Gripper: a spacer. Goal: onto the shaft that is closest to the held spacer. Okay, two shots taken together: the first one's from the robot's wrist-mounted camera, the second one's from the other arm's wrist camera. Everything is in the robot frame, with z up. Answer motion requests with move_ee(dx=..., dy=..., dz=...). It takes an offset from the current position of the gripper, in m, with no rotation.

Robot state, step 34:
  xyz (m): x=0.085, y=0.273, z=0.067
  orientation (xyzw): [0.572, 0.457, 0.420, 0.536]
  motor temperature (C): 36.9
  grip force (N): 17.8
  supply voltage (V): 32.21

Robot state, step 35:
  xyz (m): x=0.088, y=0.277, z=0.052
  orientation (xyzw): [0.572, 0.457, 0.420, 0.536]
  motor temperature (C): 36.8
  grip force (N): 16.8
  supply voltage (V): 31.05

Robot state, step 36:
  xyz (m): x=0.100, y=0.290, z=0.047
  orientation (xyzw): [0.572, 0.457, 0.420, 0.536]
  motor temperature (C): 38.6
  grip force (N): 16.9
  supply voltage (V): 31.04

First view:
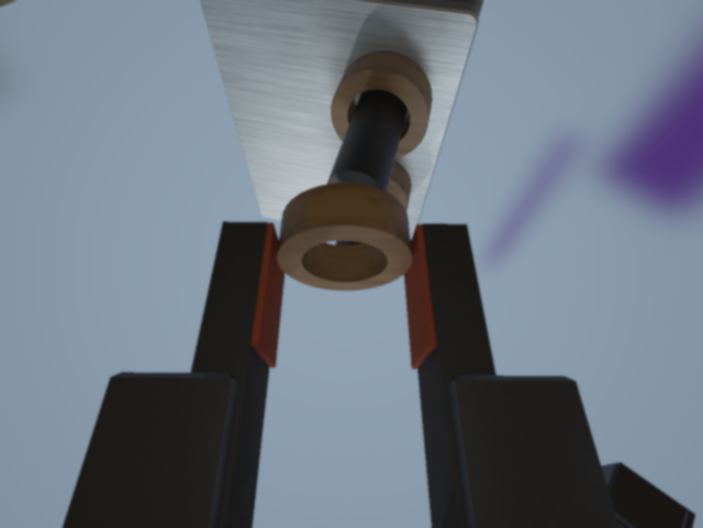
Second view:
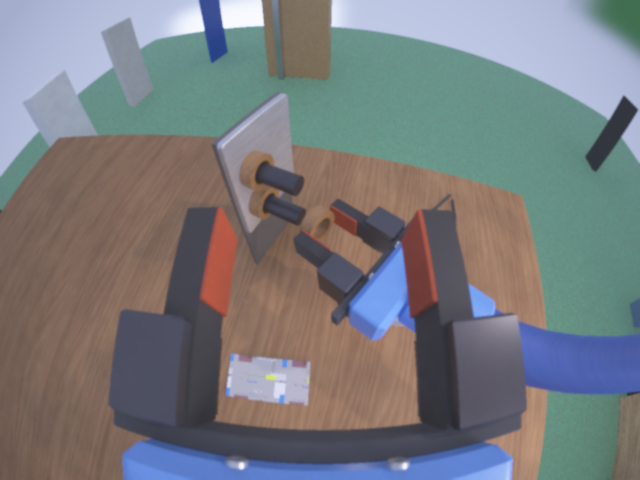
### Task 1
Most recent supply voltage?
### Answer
31.04 V
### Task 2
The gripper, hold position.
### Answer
move_ee(dx=0.000, dy=0.000, dz=0.000)
